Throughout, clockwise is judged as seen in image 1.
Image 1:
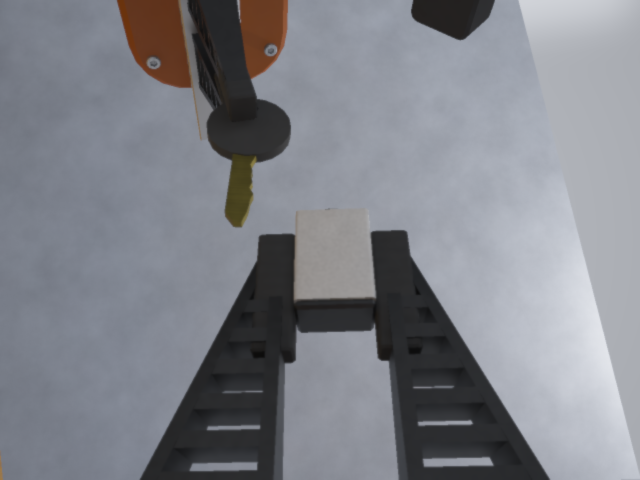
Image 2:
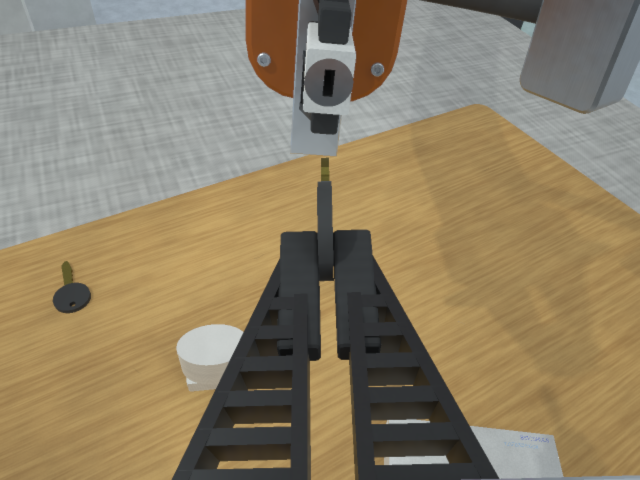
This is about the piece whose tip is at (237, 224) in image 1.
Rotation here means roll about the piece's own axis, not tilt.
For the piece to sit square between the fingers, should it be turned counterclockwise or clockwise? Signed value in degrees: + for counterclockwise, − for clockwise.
0.0

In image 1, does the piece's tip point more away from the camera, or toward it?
Toward

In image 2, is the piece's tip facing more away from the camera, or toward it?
Away
